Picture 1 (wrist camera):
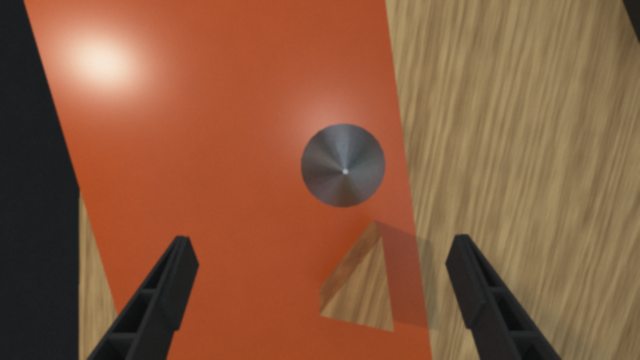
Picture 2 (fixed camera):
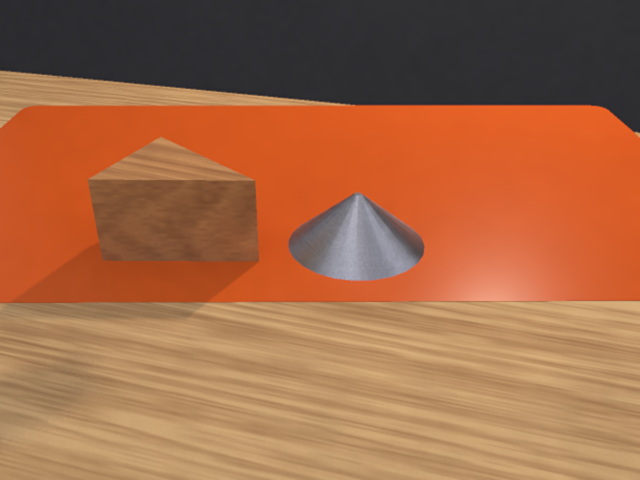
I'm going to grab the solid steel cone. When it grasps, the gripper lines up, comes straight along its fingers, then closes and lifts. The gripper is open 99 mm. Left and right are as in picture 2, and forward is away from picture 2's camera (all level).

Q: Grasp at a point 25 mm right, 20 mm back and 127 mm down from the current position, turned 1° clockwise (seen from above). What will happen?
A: It slips out of the fingers as they lift.
